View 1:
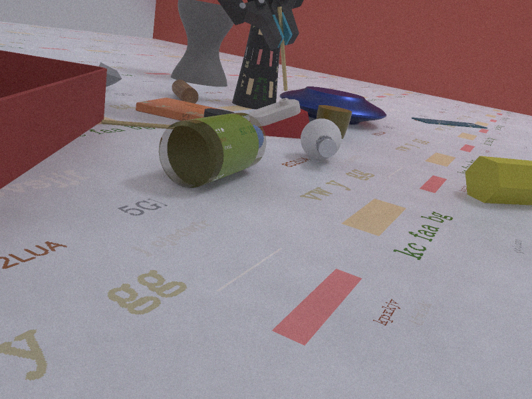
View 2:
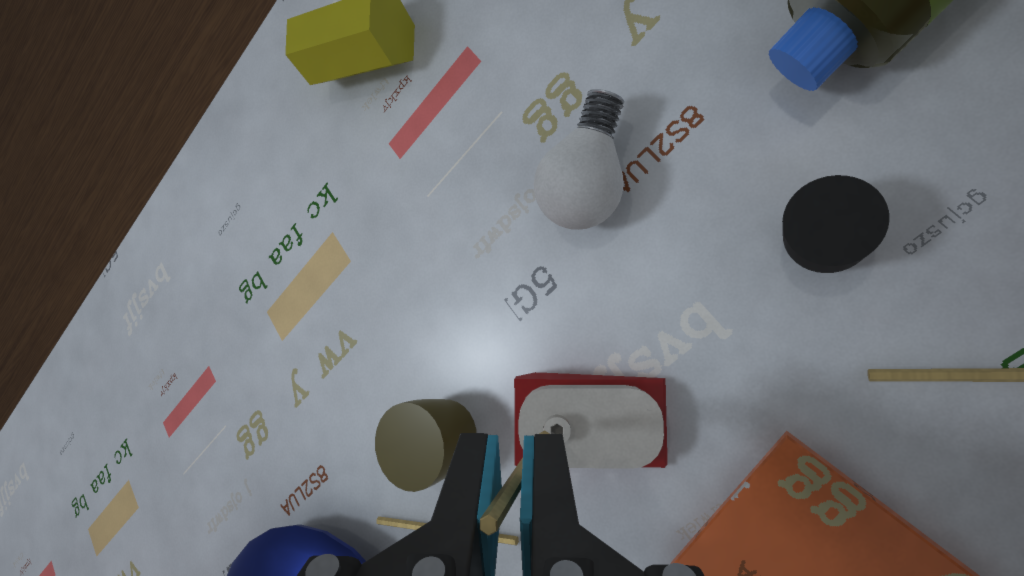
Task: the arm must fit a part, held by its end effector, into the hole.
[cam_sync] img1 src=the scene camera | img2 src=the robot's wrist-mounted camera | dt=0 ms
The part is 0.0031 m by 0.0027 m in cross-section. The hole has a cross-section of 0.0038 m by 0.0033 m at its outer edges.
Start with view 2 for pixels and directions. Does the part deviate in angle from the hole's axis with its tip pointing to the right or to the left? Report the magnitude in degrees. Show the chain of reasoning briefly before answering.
Tip at [544, 436]
50 mm back along its center line: [504, 499]
If it were straight, that would be at [542, 500]
The difference has a component of 37.8 px to the left
At about 5.81 px/mm, that's 37.8 / 5.81 = 6.5 mm
Its tail end leans asin(6.5 / 50) = 7° that way, so its tip points to the right
Final answer: Right, 7°
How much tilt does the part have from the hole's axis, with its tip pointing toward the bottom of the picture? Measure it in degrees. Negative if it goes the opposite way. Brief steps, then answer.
Tip at [544, 436]
50 mm back along its center line: [504, 499]
If it were straight, that would be at [542, 500]
The difference has a component of 0.0 px toward the top of the picture
At about 5.95 px/mm, that's 0.0 / 5.95 = 0.0 mm
Its tail end leans asin(0.0 / 50) = 0° that way
Final answer: 0
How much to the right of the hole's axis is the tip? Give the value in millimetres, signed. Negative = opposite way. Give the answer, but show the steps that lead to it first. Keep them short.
Tip at [544, 436], hole at [557, 430]
Gap along the axis ≈ 6.5 mm
Pushed straight in, it lands at [545, 430]
Its miss has a component of 12.2 px to the left
Scale that way ≈ 3.59 px/mm
Offset = 12.2 / 3.59 = 3.4 mm
Final answer: -3.4
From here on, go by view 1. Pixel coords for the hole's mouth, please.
[283, 99]
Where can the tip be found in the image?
[285, 90]
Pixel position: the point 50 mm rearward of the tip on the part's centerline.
[280, 23]
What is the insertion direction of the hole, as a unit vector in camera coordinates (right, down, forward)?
[0.21, 0.87, 0.45]
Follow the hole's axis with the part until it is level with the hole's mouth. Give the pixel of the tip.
[287, 98]
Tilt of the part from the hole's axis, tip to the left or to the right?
Left
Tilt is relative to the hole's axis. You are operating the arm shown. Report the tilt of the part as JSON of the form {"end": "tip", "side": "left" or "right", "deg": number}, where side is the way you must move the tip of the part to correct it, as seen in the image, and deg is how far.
{"end": "tip", "side": "right", "deg": 7}
